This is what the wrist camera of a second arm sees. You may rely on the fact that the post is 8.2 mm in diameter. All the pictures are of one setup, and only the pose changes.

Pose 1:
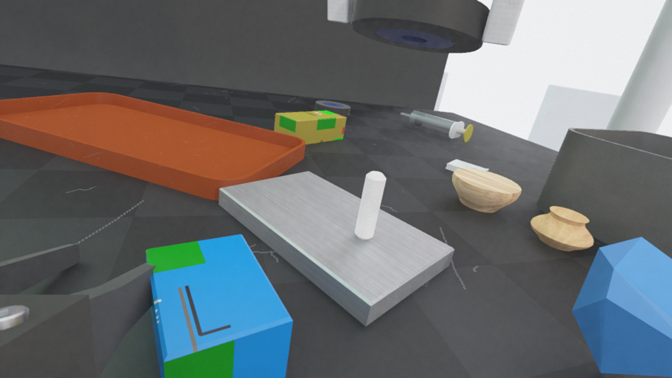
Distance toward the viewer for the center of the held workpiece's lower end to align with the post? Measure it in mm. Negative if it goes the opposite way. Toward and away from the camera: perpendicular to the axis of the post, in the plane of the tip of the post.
9.0

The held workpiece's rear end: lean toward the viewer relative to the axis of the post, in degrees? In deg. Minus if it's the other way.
-8

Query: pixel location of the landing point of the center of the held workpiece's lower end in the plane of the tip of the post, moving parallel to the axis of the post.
(385, 168)

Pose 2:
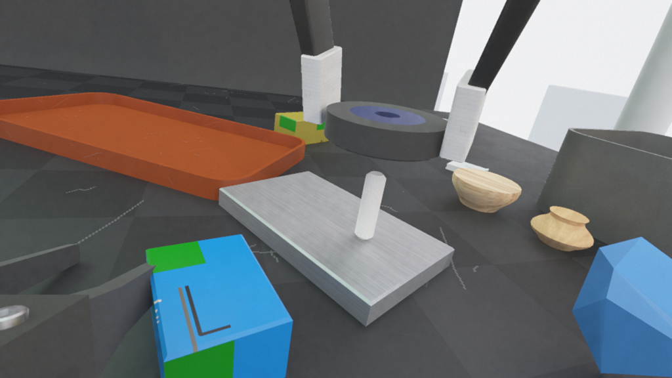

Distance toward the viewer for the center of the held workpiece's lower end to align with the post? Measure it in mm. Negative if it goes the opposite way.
4.1

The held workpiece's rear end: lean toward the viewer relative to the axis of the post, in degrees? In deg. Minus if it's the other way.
2

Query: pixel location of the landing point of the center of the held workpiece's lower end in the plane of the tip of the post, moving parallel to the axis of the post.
(376, 170)

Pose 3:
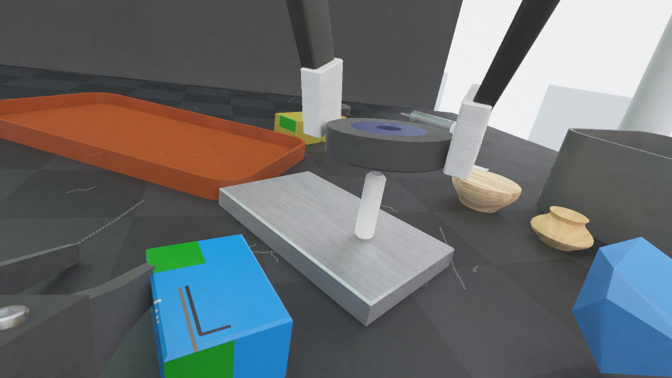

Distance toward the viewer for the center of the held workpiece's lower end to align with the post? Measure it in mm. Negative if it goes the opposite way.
-0.8

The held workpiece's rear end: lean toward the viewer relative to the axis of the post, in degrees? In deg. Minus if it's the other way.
-2

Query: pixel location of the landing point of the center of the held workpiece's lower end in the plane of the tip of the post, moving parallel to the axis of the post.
(381, 175)

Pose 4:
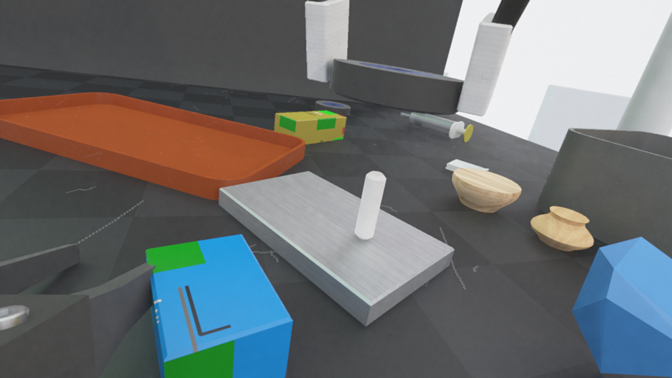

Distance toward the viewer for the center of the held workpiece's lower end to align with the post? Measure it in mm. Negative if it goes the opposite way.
0.0

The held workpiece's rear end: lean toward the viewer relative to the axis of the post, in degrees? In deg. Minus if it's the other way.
0

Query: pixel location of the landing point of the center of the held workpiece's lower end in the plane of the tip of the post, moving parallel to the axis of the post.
(376, 173)

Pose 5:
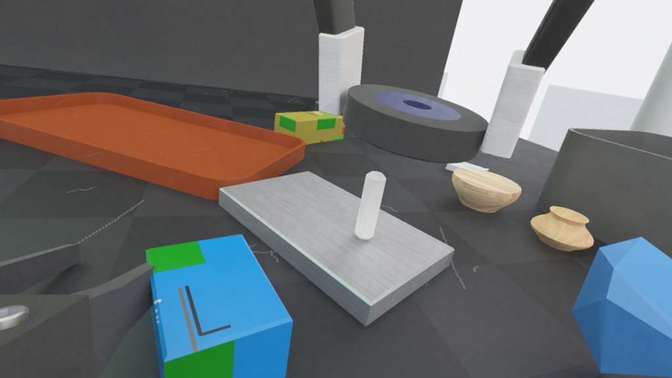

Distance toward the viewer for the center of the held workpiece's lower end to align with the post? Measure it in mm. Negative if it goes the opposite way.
-9.2

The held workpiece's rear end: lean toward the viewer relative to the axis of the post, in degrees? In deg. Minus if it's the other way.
5

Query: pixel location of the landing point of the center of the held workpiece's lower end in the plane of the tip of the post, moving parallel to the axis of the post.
(395, 185)

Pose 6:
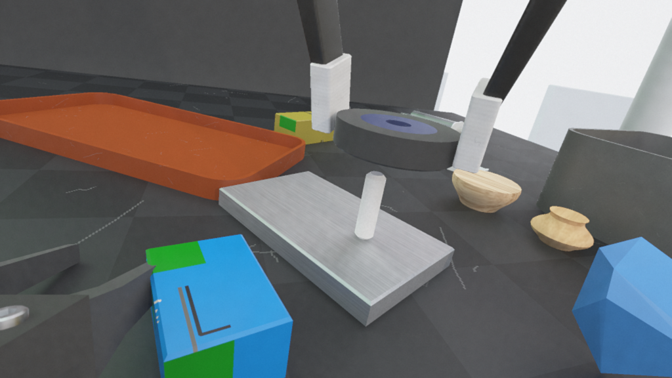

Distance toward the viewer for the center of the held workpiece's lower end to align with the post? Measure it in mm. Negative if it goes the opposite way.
1.1

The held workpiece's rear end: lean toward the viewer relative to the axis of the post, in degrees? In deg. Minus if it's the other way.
0

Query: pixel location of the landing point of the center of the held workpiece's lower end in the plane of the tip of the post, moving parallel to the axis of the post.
(386, 174)

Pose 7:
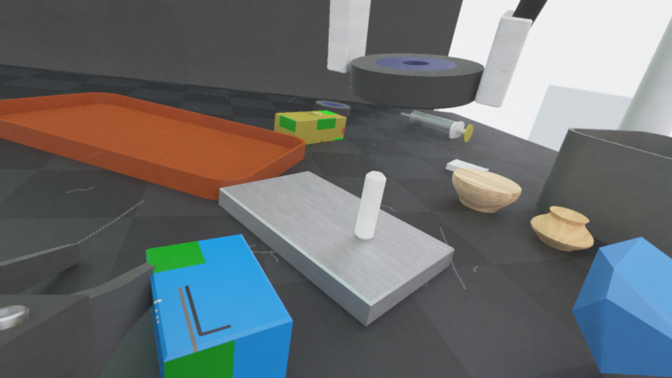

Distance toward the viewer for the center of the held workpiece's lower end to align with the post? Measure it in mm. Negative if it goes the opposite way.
7.8

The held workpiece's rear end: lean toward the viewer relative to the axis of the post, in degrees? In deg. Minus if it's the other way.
8

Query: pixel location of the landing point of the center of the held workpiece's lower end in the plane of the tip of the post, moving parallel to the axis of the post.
(393, 170)

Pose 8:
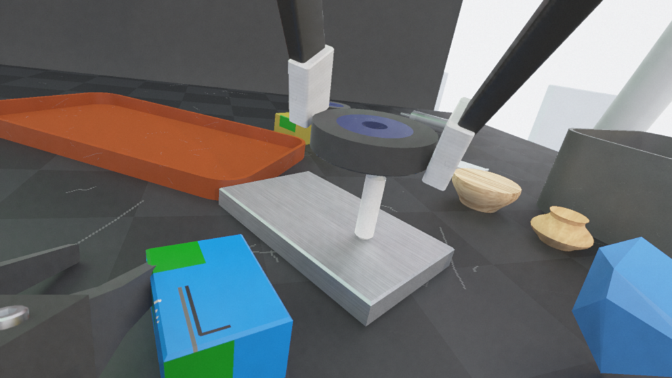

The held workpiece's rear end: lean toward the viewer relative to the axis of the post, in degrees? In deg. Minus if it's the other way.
4

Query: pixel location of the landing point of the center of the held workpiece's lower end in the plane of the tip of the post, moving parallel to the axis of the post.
(366, 171)
